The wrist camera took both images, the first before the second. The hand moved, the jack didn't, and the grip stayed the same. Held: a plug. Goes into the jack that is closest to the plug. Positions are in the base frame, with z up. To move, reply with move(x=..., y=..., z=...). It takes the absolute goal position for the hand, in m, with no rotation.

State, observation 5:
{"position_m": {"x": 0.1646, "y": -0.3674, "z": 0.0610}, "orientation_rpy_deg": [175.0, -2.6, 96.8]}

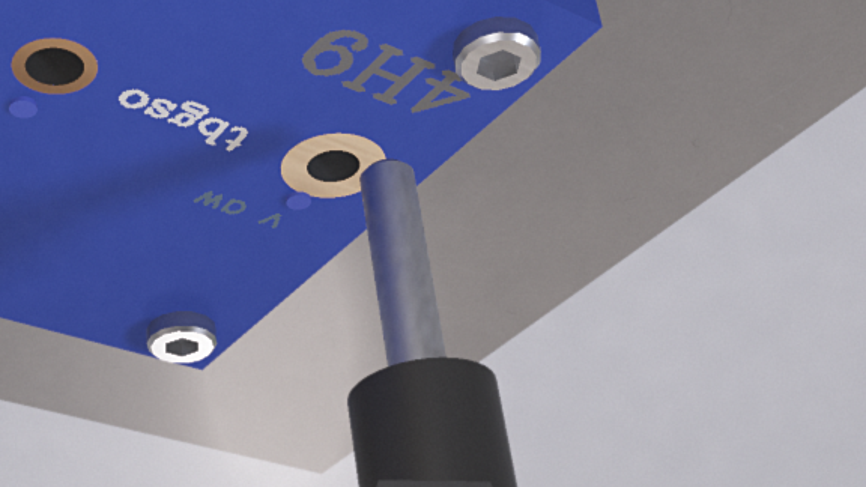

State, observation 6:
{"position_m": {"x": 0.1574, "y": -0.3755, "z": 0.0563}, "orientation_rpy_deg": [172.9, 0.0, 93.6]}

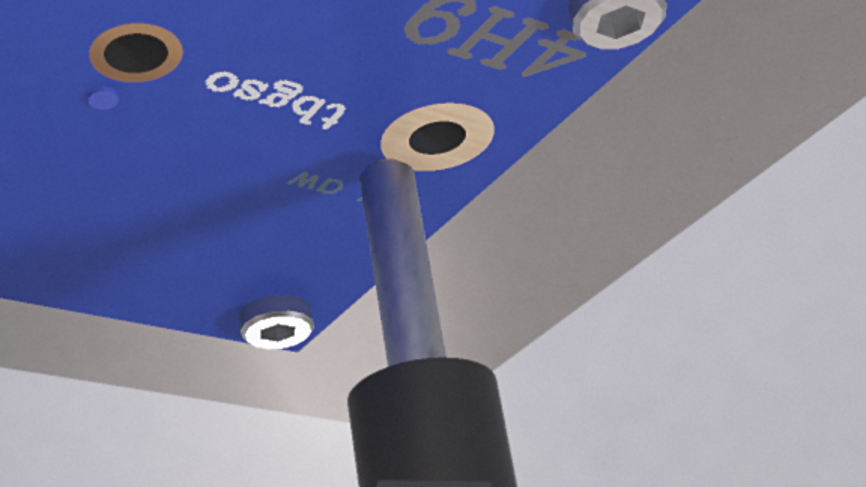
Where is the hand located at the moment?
{"x": 0.1574, "y": -0.3755, "z": 0.0563}
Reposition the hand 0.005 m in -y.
move(x=0.1574, y=-0.3805, z=0.0563)
